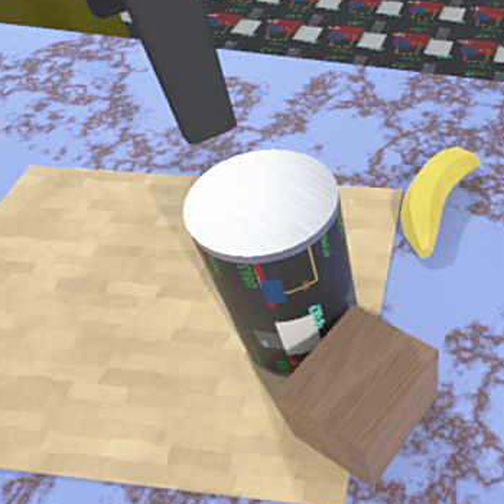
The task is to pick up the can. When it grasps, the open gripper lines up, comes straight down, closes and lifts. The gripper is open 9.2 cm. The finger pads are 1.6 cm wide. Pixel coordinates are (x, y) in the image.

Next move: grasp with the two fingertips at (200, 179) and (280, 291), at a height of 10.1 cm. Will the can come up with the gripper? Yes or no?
Yes
